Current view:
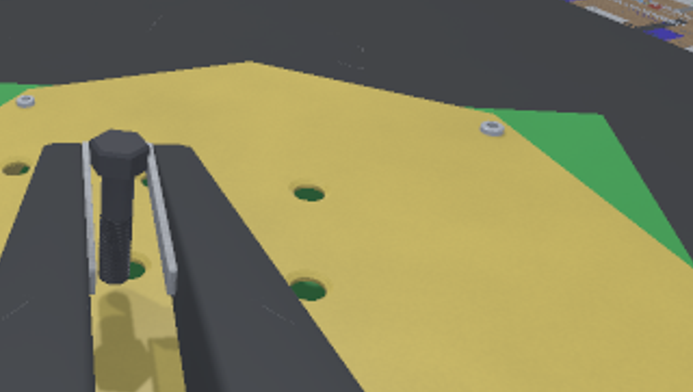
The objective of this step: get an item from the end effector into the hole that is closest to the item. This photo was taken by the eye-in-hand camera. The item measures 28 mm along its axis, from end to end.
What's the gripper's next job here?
Tilt the item's top 5° to the left, pivoting on its tip. Shift the item 2.9 mm to the right and 8.1 mm away from the viewer. Then push it straight in.
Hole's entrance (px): (128, 265)
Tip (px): (113, 275)
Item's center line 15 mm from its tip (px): (116, 207)
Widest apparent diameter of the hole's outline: 34 px
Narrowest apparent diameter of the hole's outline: 21 px
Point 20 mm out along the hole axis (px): (124, 178)
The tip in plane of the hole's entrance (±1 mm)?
No
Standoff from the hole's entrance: 4.0 mm
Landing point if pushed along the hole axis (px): (114, 292)
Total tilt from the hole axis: 5°
